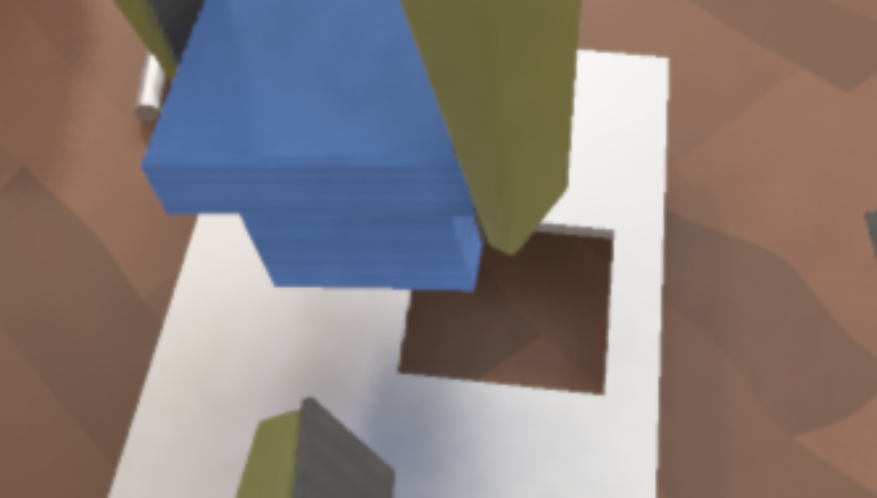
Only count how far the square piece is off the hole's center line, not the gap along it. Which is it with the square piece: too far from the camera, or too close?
Too far from the camera, 2.7 mm.

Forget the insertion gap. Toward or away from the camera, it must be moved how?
Toward the camera

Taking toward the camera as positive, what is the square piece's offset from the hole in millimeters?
-2.7 mm

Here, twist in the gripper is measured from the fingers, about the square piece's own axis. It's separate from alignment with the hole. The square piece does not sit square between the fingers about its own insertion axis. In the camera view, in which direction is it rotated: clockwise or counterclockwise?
Counterclockwise

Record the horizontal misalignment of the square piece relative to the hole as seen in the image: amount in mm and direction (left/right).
19.3 mm left

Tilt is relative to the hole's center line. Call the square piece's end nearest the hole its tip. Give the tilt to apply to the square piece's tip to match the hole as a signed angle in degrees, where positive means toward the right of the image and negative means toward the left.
-11°

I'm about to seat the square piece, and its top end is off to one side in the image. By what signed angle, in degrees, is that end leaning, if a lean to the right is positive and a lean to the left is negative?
-11°

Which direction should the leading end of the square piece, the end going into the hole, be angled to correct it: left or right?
left

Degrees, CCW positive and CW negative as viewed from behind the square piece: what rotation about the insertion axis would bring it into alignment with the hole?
2°
